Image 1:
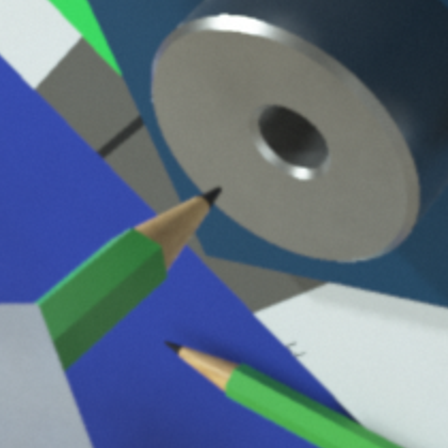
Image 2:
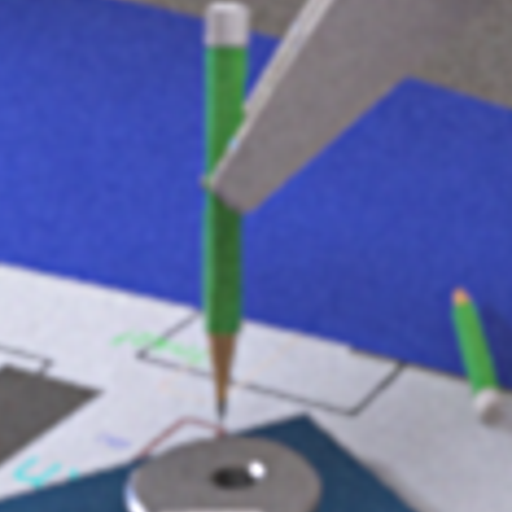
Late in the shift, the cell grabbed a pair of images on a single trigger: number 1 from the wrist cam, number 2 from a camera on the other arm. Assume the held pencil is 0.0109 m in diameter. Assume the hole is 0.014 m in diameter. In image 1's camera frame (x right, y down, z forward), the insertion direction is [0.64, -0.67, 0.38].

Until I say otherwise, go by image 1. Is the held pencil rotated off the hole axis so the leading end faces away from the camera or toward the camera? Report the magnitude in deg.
18° away
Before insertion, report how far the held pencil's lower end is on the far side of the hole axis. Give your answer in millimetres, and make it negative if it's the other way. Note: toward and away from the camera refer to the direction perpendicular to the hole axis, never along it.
-0.6
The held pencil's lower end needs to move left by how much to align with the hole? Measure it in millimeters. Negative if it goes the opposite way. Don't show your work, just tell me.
-3.5
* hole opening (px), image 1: x=288, y=142
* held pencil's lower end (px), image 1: x=219, y=189
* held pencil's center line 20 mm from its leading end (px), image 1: x=156, y=243
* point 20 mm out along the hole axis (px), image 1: x=223, y=217
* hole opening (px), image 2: x=233, y=474
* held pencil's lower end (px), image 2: x=221, y=421
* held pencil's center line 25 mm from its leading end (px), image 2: x=222, y=332
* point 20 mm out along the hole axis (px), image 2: x=231, y=414
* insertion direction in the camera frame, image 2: [0.03, 0.83, 0.55]
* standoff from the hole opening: 16.8 mm
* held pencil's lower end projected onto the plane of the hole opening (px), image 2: x=223, y=471
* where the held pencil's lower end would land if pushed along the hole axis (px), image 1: x=274, y=127
